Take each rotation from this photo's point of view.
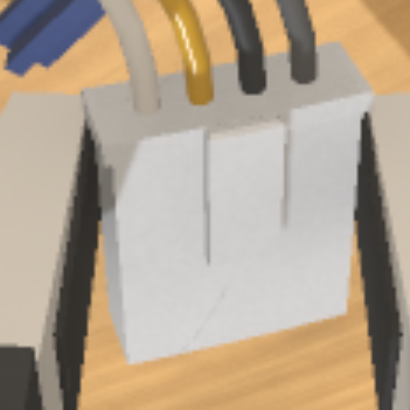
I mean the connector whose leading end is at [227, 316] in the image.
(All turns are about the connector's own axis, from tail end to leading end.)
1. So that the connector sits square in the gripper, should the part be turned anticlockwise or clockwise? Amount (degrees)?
Clockwise, 18°

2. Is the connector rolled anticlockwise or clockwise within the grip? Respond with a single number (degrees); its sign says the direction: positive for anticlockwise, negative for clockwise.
18
